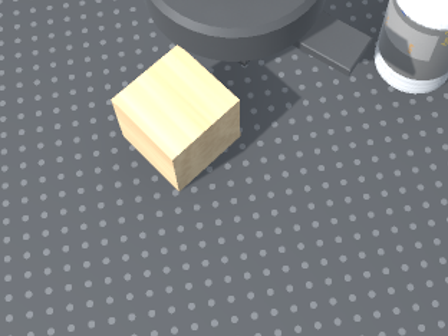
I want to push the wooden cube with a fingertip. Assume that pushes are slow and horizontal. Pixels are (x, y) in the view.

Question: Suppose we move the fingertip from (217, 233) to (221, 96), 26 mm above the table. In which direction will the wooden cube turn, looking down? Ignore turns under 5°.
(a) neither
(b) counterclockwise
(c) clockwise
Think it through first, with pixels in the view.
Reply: In the view, it goes mostly up.
The center of mass is at (178, 118). Projected to the push's height, it's at (177, 114).
The push's line passes right of the center of mass.
Pushing up, right of the center of mass, turns it counterclockwise.
Answer: b
